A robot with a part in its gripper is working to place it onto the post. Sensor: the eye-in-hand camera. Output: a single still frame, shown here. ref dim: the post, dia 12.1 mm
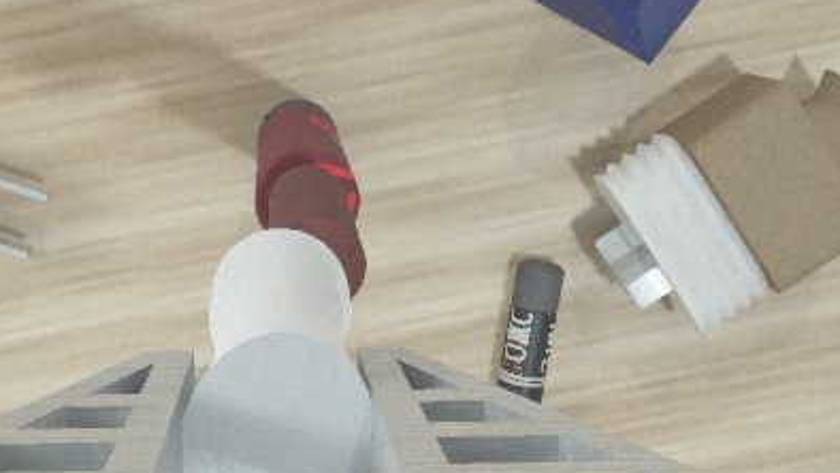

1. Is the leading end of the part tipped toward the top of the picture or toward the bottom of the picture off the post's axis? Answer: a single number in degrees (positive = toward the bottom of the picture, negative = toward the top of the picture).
0
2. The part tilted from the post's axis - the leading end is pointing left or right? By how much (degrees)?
1° right
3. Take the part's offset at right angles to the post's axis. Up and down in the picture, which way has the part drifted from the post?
Down
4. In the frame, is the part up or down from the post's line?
It's down from the line in the frame.
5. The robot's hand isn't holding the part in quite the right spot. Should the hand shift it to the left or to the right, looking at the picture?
It should shift it to the right.
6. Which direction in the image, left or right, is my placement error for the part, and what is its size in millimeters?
Left, 4.6 mm
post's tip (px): (317, 269)
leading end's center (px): (280, 294)
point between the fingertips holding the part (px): (276, 377)
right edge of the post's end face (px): (350, 268)
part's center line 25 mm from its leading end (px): (278, 348)
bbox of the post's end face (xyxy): [284, 236, 350, 301]
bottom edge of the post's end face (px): (317, 301)
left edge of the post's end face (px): (284, 269)
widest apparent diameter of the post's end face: 67 px
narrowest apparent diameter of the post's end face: 65 px
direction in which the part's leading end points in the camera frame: [-0.03, -0.17, 0.99]
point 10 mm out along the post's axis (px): (320, 287)
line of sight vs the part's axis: 13°
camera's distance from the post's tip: 17.2 cm
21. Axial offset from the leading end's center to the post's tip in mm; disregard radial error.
Can't tell exactly when looking along the axis: about 0 to 8 mm. A side view would help.
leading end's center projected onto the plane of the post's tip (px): (280, 294)
